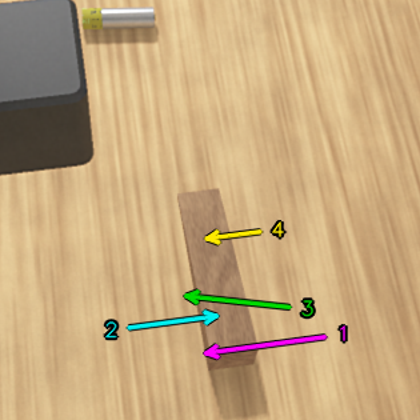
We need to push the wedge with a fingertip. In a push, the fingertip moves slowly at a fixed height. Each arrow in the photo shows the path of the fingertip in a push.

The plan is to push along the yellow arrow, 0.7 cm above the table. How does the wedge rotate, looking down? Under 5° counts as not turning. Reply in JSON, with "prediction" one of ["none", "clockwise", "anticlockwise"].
{"prediction": "anticlockwise"}
